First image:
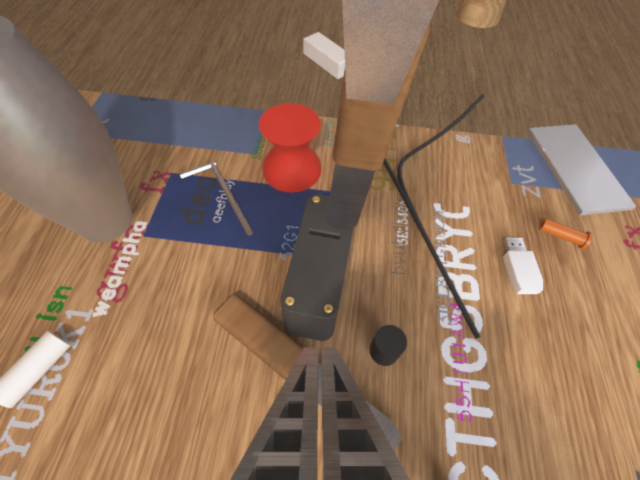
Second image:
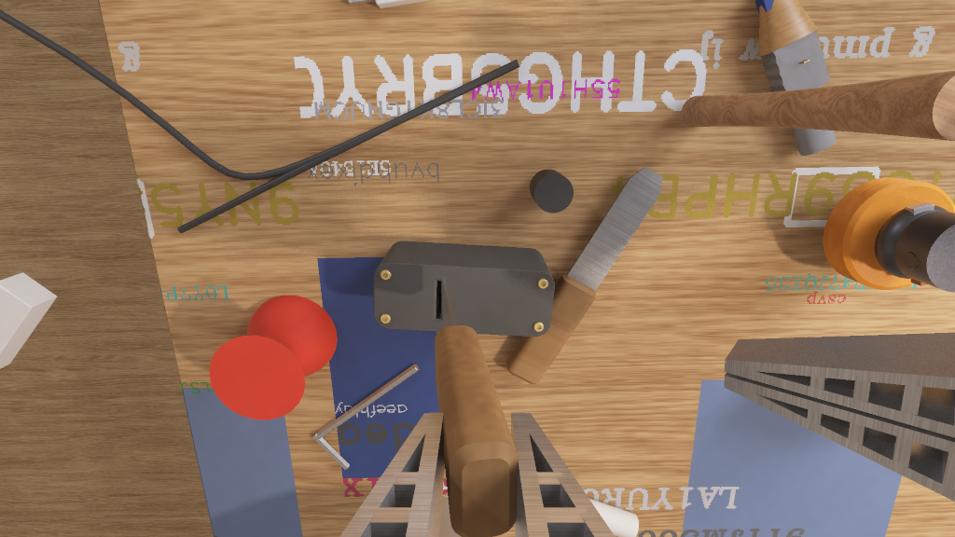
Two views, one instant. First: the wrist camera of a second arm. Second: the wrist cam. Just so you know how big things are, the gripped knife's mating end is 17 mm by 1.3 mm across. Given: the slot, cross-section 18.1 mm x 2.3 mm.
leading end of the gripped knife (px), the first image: (340, 228)
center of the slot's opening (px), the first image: (324, 233)
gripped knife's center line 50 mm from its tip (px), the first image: (352, 178)
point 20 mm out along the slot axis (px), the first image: (325, 214)
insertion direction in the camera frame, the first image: [-0.03, 0.53, 0.85]
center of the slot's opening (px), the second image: (438, 300)
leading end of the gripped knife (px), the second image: (442, 291)
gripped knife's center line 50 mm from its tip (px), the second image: (452, 336)
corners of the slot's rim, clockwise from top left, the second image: (436, 281), (442, 281), (440, 319), (435, 319)
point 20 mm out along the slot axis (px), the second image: (435, 318)
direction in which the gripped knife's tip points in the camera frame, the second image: [-0.13, -0.25, 0.96]
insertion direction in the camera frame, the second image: [0.00, -0.29, 0.96]
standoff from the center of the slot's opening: 12.0 mm
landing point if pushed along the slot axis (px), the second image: (444, 282)
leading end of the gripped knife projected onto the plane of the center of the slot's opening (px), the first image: (338, 239)

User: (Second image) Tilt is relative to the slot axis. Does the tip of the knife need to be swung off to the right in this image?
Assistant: Yes.

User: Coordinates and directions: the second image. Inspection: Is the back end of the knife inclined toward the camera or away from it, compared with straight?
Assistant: The back end is inclined 4° toward the camera.

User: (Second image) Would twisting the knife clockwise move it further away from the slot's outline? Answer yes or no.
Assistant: No

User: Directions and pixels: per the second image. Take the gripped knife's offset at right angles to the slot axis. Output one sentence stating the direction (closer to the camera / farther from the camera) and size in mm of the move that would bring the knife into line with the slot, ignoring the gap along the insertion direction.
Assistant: Move it 9.2 mm farther from the camera.

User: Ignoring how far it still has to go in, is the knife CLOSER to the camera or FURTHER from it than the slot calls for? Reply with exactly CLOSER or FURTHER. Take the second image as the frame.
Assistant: CLOSER
